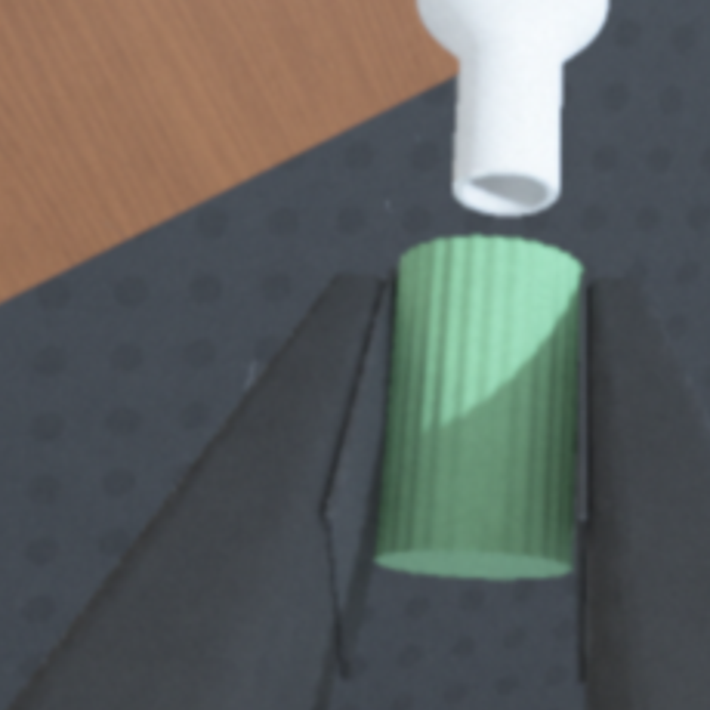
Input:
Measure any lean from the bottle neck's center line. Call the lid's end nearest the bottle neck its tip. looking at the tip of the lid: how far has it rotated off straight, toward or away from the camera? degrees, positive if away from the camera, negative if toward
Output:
-3°
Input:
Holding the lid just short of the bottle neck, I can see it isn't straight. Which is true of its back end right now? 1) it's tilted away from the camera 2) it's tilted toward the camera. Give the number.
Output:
1
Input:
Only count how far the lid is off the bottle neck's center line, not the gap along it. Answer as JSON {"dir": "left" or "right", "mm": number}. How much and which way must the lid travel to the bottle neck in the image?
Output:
{"dir": "right", "mm": 1.0}
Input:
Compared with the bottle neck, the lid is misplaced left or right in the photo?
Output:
Left
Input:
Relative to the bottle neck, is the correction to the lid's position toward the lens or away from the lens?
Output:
Away from the lens
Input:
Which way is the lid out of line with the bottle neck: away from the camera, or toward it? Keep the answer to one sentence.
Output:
It is out of line toward the camera.
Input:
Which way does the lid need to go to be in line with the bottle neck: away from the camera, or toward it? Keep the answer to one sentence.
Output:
It needs to go away from the camera.
